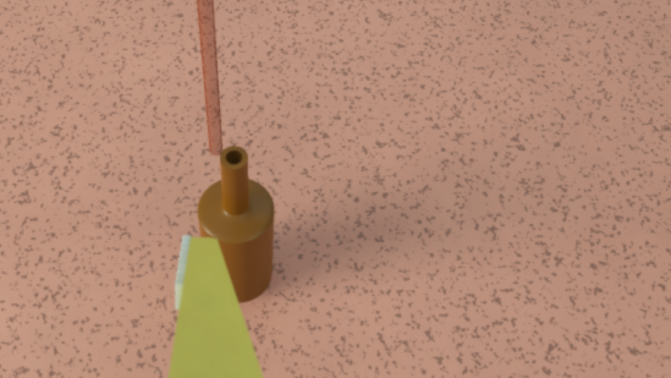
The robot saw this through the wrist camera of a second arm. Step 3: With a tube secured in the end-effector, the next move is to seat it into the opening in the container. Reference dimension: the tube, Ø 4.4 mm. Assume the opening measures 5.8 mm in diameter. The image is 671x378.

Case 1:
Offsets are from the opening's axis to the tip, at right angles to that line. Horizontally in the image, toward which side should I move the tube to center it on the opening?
The right.

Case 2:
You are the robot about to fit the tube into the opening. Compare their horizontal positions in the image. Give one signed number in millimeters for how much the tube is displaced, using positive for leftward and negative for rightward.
+5.8 mm
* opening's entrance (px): (233, 157)
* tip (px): (216, 150)
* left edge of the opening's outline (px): (225, 157)
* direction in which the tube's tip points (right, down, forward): [-0.01, 0.55, 0.83]
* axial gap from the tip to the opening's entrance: 4.3 mm
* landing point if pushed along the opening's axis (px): (216, 157)
